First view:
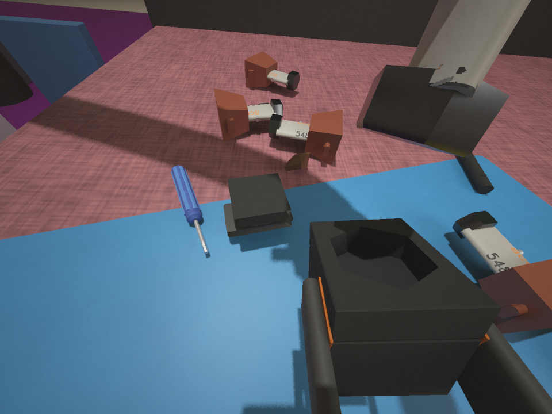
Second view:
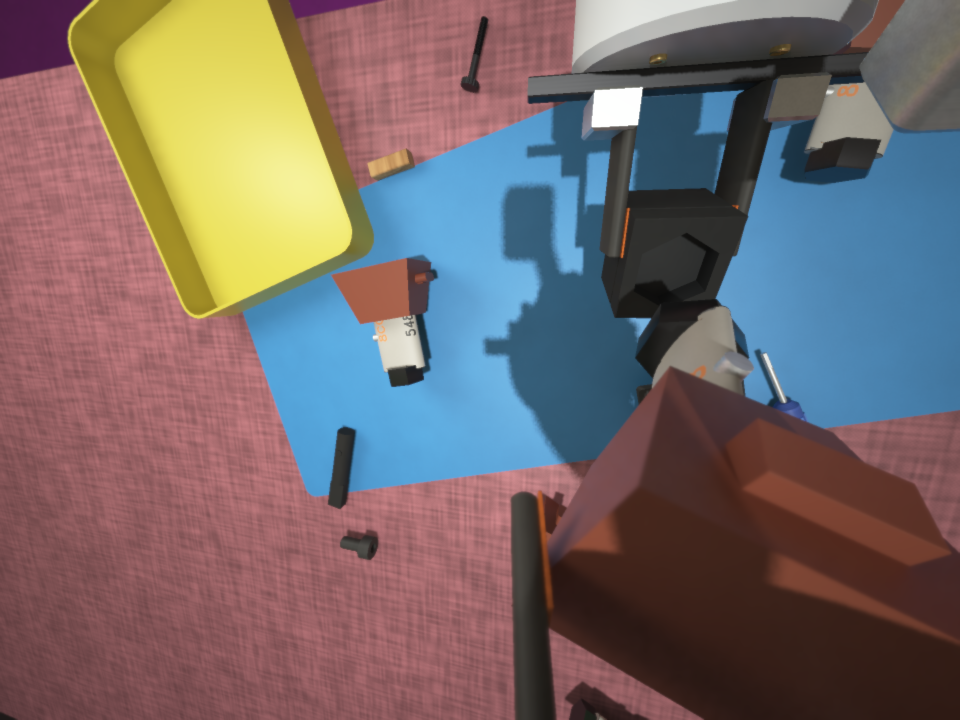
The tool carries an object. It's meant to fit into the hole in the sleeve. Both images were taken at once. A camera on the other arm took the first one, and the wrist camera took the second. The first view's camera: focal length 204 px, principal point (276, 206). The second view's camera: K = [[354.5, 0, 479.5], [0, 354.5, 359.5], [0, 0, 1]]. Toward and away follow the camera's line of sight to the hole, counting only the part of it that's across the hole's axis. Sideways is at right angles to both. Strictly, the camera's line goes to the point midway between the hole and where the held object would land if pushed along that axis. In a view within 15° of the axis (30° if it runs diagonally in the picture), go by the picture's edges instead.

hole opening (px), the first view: (378, 251)
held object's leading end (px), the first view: (402, 140)
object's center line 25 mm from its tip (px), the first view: (462, 23)
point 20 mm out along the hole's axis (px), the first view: (390, 191)
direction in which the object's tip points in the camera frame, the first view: [-0.26, 0.87, 0.42]
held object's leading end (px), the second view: (688, 334)
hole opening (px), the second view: (674, 273)
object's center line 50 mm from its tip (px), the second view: (686, 456)
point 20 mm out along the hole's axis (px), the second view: (692, 299)
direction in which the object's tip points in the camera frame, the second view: [0.41, -0.59, 0.69]
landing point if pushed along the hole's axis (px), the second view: (660, 287)
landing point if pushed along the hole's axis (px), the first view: (381, 240)
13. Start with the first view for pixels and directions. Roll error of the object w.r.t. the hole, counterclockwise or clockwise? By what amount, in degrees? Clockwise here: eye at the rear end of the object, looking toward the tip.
clockwise, 14°
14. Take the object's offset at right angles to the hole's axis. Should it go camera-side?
Yes.
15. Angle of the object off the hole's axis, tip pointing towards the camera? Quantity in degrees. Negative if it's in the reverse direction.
+9
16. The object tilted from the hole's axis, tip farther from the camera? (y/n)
no
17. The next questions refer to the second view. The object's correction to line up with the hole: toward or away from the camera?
Toward
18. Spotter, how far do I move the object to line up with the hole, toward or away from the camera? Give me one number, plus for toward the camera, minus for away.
+2.1 mm
